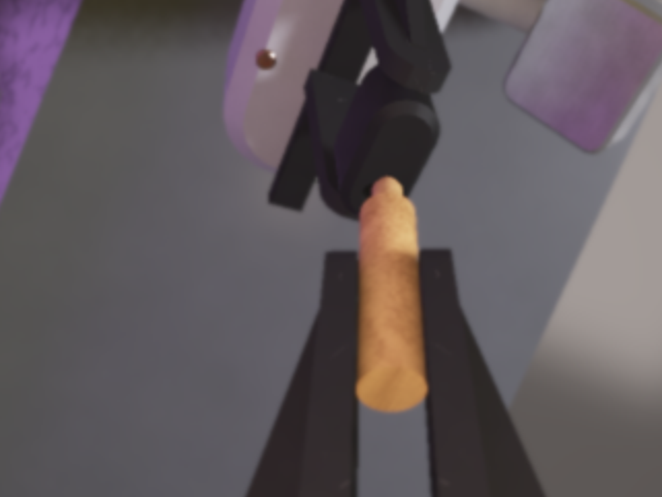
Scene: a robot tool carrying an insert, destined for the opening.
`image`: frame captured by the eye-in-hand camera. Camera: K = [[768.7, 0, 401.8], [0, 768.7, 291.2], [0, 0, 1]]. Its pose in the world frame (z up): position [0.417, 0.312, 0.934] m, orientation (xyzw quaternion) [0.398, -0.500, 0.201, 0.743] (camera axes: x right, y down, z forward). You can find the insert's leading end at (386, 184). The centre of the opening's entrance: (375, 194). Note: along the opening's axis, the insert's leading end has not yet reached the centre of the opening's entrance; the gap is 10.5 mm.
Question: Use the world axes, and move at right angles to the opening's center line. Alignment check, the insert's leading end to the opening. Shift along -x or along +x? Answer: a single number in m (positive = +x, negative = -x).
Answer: -0.0091

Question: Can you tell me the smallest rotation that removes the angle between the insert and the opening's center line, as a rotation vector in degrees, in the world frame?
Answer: [6, 1, -2]

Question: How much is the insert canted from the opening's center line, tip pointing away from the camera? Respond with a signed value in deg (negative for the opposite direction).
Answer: 1

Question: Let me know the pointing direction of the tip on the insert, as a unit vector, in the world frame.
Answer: [0.04, -0.99, -0.16]

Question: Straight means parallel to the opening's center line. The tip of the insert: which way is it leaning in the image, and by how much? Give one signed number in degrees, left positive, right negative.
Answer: -6°

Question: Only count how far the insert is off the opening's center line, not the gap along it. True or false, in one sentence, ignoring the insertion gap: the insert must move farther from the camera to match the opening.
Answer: True, it must move farther from the camera.

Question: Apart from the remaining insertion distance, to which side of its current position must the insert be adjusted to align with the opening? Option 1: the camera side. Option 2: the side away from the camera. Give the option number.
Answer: 2

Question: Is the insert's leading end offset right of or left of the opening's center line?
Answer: right

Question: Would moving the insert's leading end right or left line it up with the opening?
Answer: left

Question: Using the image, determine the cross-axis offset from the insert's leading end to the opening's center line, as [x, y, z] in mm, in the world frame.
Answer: [-9.1, -0.8, 3.1]

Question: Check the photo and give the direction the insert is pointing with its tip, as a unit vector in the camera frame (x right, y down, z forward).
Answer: [-0.03, -0.69, 0.73]

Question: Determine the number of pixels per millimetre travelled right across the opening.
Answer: 5.5

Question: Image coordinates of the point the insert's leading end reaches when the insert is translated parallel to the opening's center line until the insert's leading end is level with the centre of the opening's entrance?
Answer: (379, 148)
